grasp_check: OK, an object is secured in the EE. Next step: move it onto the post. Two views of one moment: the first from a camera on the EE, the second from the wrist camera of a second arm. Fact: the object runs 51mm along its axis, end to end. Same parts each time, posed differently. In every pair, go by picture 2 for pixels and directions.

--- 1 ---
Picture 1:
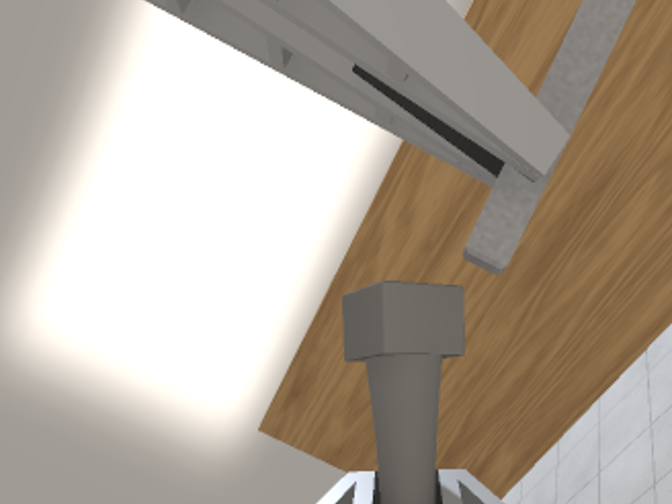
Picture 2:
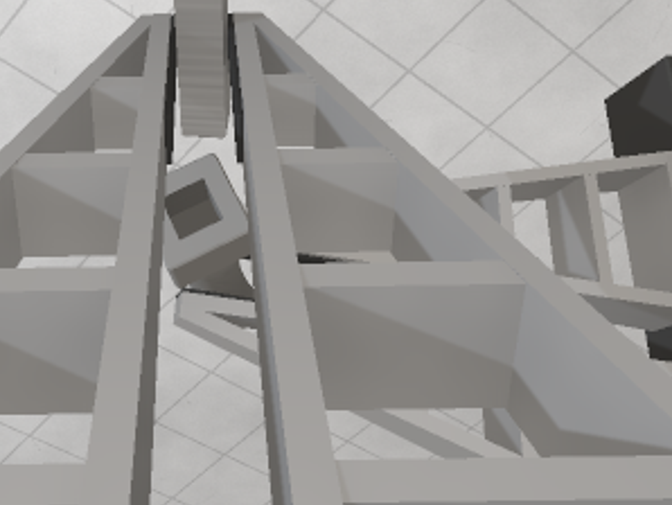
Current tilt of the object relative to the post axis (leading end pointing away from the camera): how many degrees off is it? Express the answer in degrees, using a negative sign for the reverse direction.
-26.8

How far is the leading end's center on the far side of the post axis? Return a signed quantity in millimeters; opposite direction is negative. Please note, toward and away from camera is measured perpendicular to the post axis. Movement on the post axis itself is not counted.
-8.0
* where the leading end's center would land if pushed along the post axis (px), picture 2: (189, 164)

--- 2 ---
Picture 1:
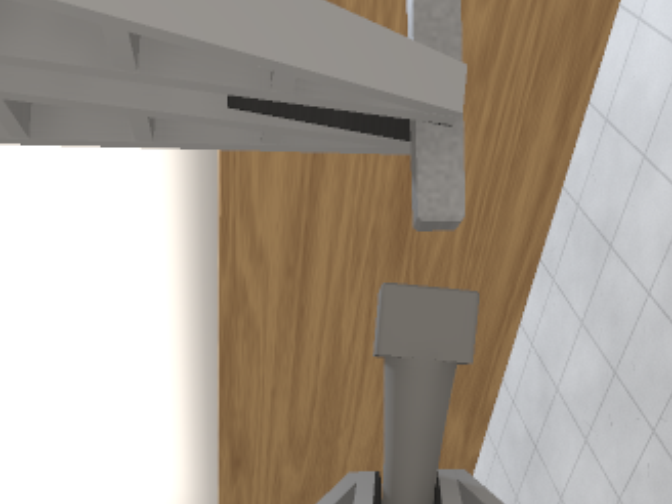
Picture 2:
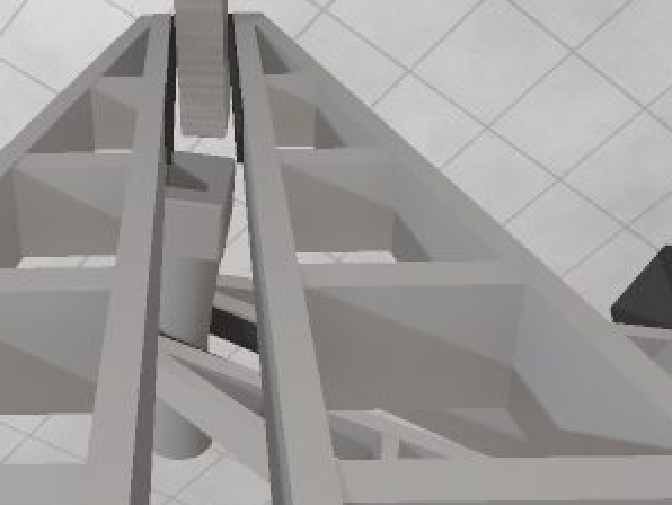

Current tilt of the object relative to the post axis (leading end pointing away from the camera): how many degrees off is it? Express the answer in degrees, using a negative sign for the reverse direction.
+5.8

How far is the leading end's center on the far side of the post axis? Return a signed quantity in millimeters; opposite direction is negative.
-0.9
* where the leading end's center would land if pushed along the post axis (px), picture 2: (185, 131)

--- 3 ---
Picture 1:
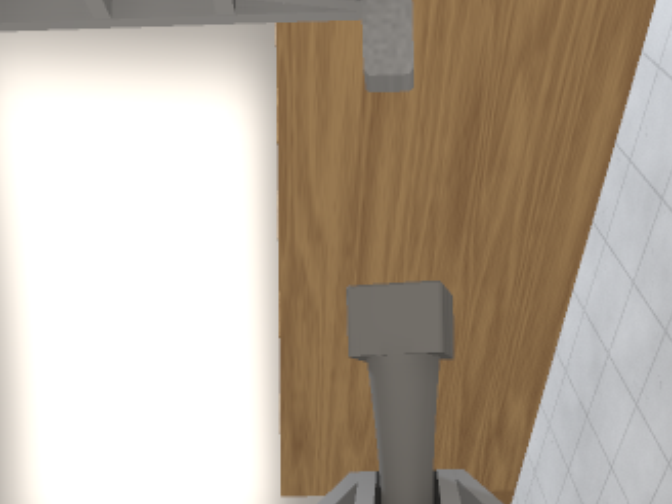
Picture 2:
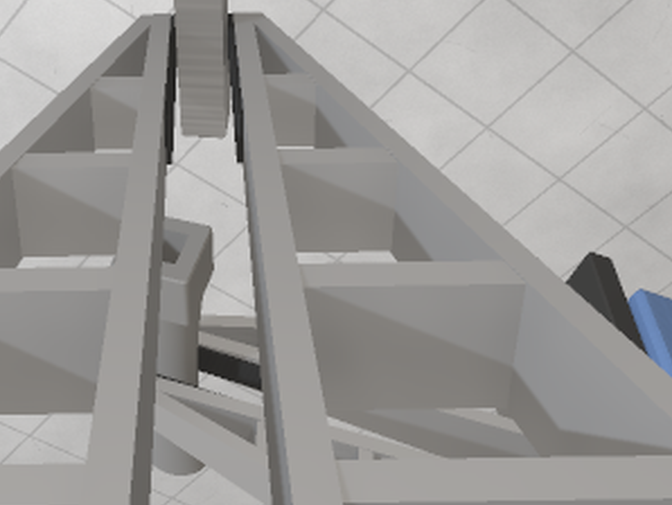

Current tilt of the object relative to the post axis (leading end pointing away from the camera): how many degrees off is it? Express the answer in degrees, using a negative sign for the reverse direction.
0.0

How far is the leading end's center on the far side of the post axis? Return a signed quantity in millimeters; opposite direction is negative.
+2.2
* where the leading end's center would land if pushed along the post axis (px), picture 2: (153, 119)

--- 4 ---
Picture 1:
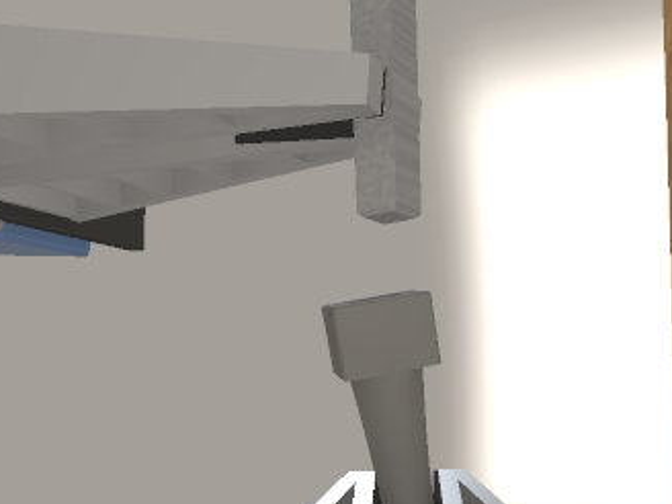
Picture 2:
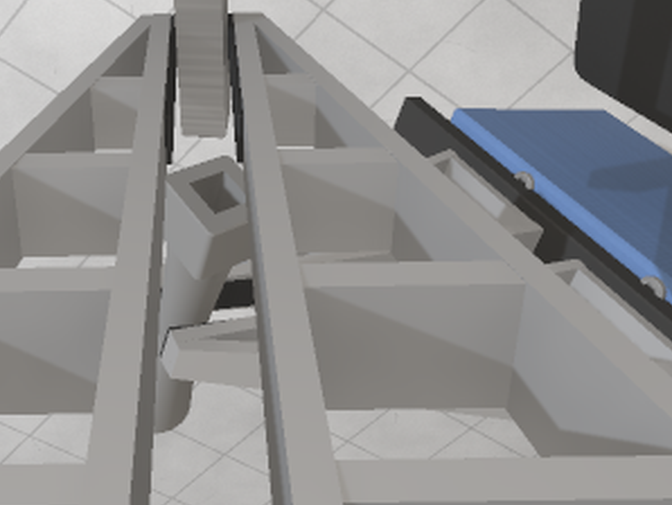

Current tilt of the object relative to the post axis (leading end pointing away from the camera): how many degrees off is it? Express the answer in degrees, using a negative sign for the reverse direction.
-2.4

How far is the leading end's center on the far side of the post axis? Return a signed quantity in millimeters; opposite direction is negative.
-1.9
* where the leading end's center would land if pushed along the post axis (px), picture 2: (218, 134)

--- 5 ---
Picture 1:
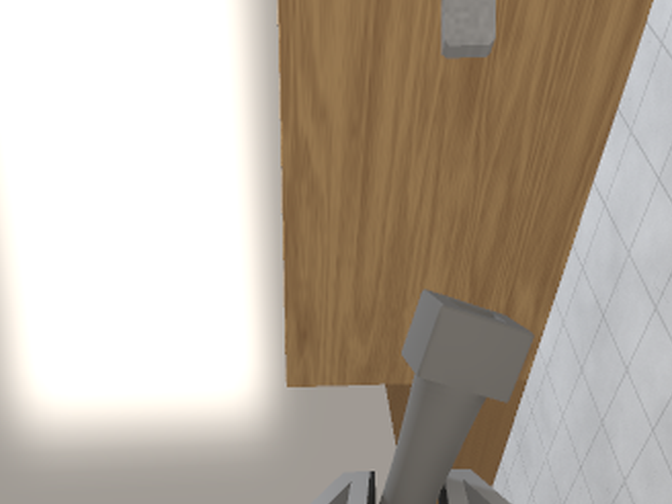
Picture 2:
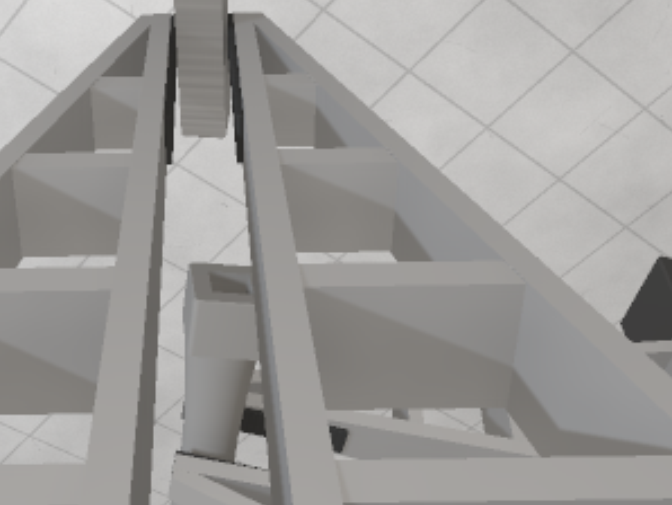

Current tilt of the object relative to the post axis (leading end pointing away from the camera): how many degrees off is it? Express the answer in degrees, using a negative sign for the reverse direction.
+19.4

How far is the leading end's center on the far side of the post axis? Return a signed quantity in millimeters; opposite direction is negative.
+0.3
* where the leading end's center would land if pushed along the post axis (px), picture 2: (227, 124)
